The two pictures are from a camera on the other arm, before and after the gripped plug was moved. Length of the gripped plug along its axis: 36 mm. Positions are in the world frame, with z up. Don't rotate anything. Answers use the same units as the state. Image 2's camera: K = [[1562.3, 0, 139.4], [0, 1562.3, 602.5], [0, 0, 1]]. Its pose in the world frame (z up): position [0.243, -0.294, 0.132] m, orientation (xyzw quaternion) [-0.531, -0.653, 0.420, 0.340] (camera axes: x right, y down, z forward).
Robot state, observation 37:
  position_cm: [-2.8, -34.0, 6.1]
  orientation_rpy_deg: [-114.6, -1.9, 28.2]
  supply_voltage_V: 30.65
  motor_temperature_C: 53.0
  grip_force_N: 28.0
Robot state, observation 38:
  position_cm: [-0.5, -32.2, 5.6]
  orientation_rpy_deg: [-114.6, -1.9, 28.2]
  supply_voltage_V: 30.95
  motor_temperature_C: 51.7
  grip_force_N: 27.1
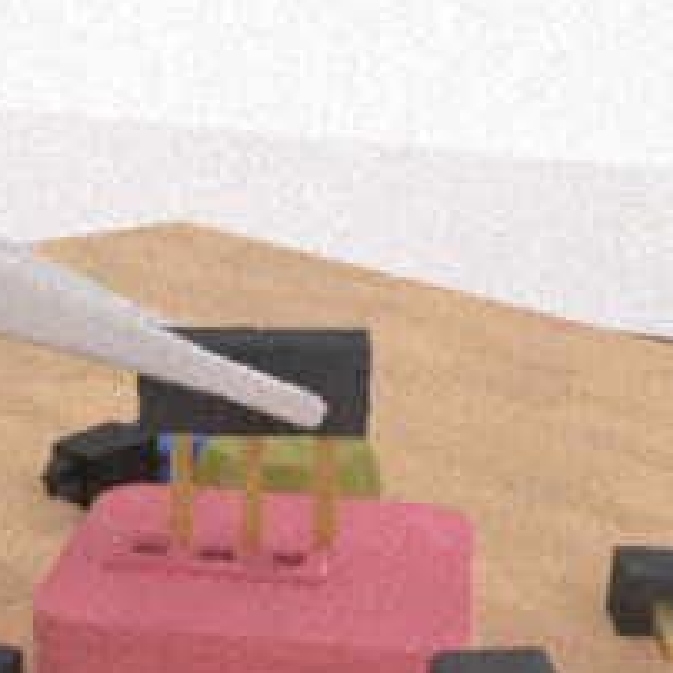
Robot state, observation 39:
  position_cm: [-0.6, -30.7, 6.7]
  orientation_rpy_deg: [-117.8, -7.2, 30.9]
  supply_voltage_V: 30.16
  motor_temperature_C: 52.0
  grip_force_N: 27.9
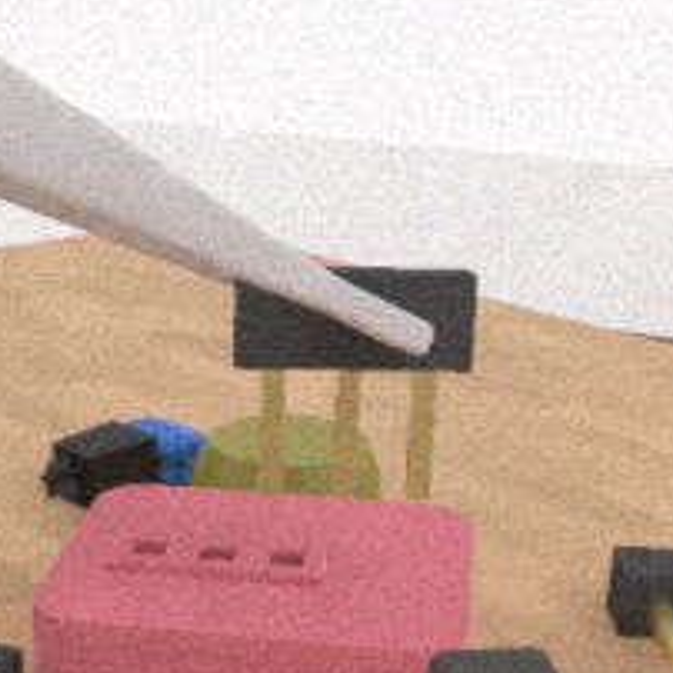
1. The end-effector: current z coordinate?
6.7
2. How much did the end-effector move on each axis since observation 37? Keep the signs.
[2.2, 3.3, 0.6]
